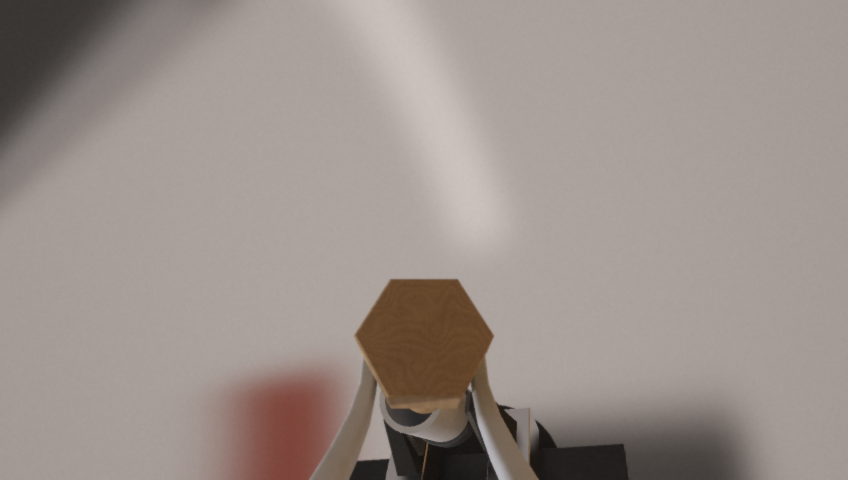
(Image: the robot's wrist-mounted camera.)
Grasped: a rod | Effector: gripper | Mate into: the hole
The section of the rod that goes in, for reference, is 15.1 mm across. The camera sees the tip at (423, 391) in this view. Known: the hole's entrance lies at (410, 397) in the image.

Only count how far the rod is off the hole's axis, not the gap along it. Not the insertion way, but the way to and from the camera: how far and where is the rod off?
5.1 mm too close to the camera
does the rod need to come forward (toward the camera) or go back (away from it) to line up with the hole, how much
back, 5.1 mm
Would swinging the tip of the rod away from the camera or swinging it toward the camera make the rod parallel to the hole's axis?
toward
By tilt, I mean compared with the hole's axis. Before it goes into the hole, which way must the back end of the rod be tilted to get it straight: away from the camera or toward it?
The back end must be tilted 18° away from the camera.
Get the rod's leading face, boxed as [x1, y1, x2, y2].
[407, 374, 440, 408]
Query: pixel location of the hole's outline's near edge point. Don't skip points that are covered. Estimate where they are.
(434, 408)
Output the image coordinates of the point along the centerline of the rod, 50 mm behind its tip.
(423, 358)
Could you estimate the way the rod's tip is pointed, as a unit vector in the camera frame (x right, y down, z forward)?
[0.00, 0.42, 0.91]
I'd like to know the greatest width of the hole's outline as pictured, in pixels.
57 px
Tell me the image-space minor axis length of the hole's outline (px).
51 px
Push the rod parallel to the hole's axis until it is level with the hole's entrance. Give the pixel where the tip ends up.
(427, 393)
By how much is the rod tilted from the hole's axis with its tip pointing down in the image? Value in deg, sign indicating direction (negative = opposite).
8
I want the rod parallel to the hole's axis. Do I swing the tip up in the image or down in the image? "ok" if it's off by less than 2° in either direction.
up
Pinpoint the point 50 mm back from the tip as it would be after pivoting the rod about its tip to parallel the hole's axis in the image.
(359, 361)
